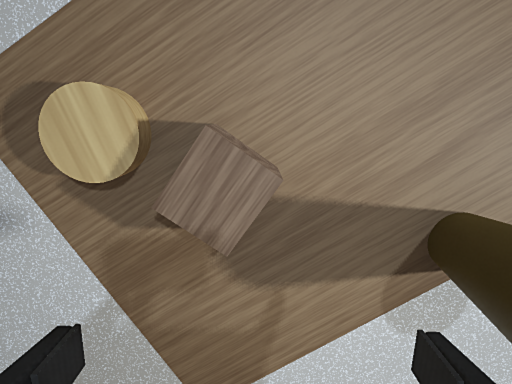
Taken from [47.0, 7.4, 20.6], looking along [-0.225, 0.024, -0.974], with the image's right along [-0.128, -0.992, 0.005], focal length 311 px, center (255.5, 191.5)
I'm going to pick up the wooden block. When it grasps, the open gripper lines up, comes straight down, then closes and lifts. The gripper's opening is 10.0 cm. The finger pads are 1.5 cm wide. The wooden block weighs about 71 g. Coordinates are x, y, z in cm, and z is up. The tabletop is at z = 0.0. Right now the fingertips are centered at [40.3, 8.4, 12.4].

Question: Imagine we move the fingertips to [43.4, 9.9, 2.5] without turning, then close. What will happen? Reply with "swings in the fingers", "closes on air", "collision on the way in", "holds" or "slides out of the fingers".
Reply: holds

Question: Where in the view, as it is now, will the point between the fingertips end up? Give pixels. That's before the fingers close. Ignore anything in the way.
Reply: [221, 185]

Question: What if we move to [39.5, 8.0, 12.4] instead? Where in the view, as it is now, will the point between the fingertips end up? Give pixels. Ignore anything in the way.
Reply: [267, 369]

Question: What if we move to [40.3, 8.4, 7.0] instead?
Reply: [251, 264]

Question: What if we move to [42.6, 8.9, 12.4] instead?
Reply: [224, 281]

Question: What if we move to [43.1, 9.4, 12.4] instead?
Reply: [201, 266]
